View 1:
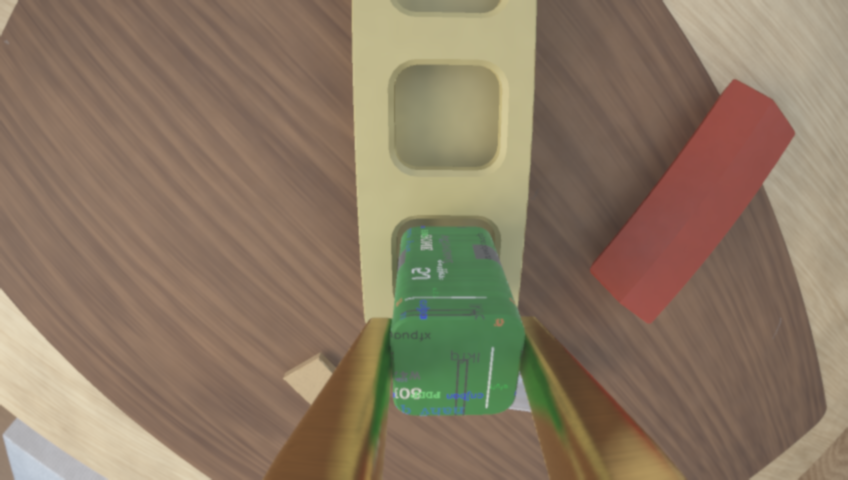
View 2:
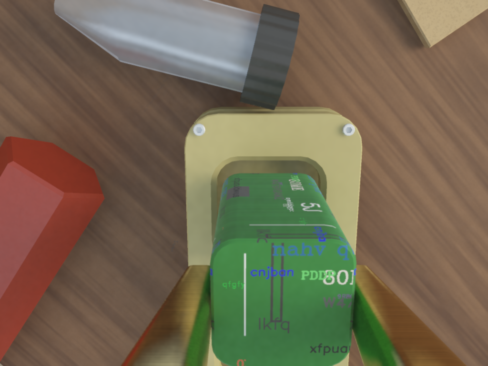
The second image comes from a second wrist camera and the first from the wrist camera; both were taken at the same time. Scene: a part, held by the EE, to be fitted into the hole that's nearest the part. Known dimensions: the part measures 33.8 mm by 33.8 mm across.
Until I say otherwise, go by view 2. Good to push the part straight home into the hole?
Yes. It's lined up and straight, so push it straight in.
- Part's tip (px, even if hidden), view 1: (446,267)
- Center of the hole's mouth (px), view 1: (445,266)
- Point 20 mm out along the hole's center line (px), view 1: (448,291)
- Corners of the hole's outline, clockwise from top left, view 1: (395,220), (497,220), (491,308), (397,308)
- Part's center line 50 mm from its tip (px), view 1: (454,344)
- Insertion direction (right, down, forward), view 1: [0.00, -0.38, 0.93]
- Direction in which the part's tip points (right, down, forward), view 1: [0.00, -0.38, 0.93]
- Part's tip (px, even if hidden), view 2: (269,218)
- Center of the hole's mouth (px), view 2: (268,212)
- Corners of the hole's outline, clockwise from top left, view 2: (215,161), (322,161), (318,260), (217,260)
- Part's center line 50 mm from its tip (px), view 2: (278,282)
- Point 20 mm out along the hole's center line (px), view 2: (271,231)
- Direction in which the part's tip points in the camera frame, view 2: [0.00, -0.26, 0.97]
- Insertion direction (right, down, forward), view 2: [0.00, -0.26, 0.97]
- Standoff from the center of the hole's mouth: 3.2 mm
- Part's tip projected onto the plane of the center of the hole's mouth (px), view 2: (268,215)
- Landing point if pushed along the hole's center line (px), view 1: (445,263)
